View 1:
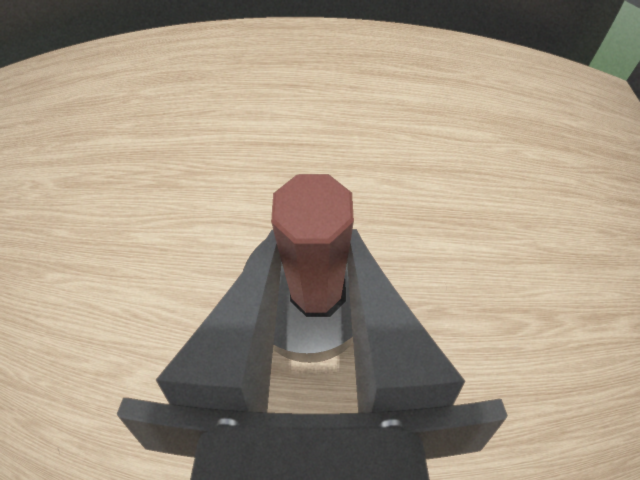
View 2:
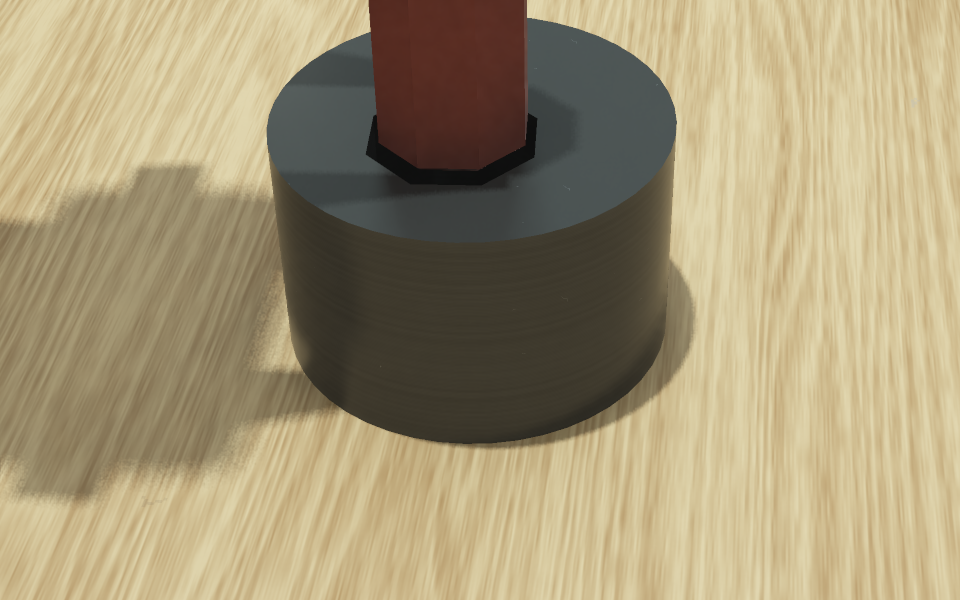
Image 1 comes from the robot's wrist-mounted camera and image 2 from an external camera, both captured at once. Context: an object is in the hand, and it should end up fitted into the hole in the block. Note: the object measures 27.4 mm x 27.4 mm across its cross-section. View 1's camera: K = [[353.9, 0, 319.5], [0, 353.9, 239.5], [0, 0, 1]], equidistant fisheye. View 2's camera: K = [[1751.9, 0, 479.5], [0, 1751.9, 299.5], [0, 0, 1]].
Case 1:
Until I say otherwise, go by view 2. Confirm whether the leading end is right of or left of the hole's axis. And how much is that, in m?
0.0004 m right
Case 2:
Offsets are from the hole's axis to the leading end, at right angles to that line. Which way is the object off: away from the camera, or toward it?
away
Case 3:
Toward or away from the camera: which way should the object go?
Toward the camera
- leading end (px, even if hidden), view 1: [316, 289]
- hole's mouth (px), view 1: [318, 290]
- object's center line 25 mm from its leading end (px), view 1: [315, 274]
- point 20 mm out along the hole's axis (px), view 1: [317, 278]
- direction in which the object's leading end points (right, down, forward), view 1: [0.00, 0.44, 0.90]
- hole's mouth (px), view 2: [452, 136]
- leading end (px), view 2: [454, 132]
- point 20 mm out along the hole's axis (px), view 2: [448, 44]
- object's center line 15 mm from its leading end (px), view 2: [451, 64]
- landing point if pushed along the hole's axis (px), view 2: [454, 133]
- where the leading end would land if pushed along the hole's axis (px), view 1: [316, 289]
